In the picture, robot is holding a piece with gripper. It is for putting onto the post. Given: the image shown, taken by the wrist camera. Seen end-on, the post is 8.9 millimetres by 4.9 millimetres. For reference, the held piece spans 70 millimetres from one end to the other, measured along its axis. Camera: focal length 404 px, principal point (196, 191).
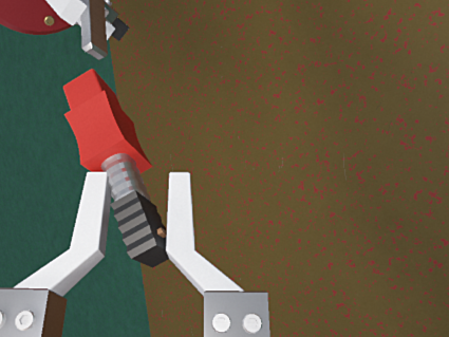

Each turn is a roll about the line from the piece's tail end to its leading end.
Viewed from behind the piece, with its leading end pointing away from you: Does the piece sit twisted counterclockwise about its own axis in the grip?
yes

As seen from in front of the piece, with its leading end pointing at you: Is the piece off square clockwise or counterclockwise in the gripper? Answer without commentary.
clockwise

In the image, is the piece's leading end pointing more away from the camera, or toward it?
away
